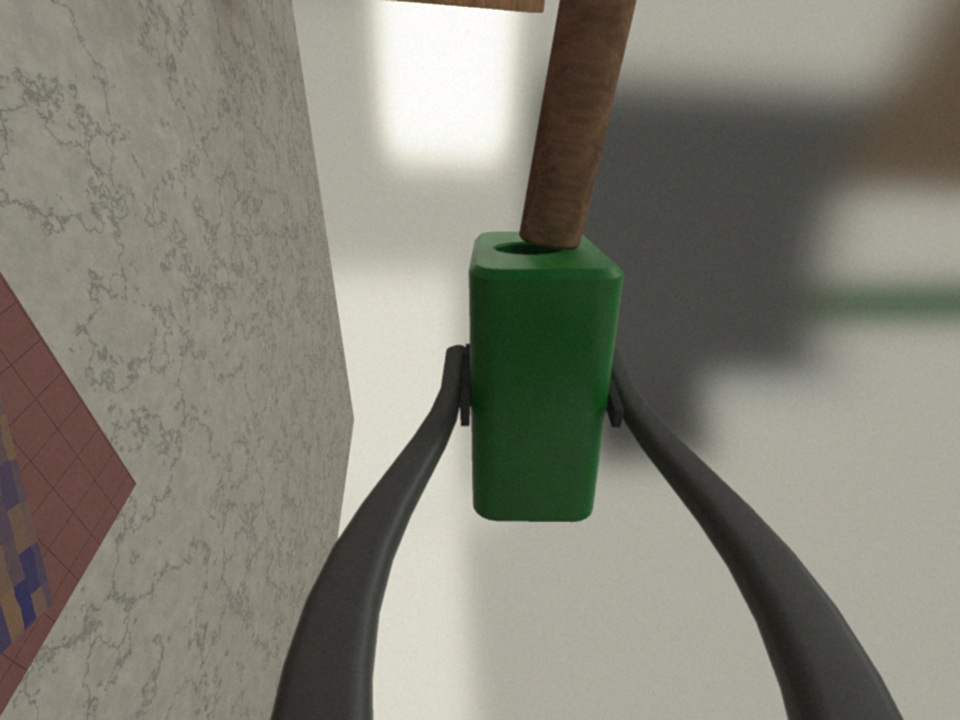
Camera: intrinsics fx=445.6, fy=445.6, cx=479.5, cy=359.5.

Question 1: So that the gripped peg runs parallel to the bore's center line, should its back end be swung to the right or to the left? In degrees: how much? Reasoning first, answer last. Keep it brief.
Tip at (548, 242)
30 mm back along its center line: (577, 98)
If it were straight, that would be at (556, 97)
The difference has a component of 21.1 px to the right
At about 4.85 px/mm, that's 21.1 / 4.85 = 4.4 mm
Its back end leans asin(4.4 / 30) = 8° that way, so its tip points to the left
Answer: 8° left
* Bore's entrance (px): (527, 247)
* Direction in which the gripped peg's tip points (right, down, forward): [-0.14, 0.90, 0.42]
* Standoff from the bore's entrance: 1.1 mm
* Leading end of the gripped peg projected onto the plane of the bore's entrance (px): (548, 247)
